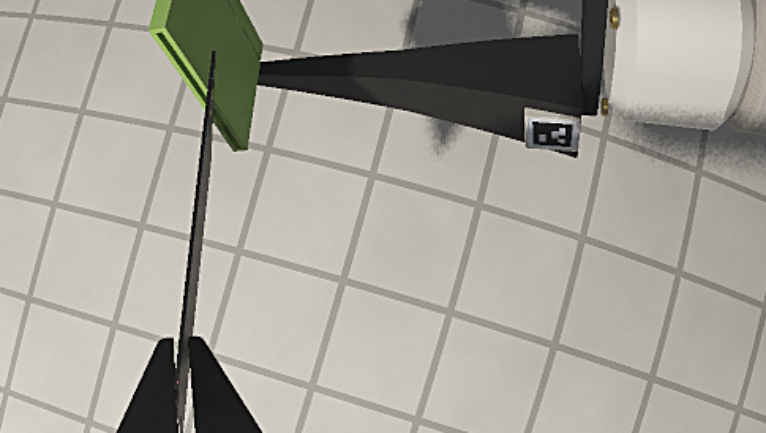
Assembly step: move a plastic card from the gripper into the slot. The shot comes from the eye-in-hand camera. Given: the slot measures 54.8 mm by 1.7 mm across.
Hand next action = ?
Swing the plastic card's rear end 3 degrees to the left, pivoting on its tip. Turn it 24 degrees anticlockwise, as seen from its rear end. Shift the plastic card 3 mm to the left and 6 mm nearer to the camera. Then slide it straight in.
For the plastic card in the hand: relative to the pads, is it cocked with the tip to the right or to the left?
Right
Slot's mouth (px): x=203, y=96
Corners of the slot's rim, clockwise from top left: x=156, y=34, x=163, y=33, x=240, y=147, x=235, y=147
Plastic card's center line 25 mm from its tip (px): x=203, y=187
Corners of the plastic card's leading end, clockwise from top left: x=212, y=53, x=215, y=53, x=211, y=159, x=208, y=159
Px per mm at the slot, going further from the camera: 2.1
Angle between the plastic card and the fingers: 41 degrees
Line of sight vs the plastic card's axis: 54 degrees
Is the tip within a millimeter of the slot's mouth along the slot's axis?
Yes
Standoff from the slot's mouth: 1 mm
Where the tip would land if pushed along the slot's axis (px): x=212, y=109
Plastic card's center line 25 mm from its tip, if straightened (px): x=198, y=188
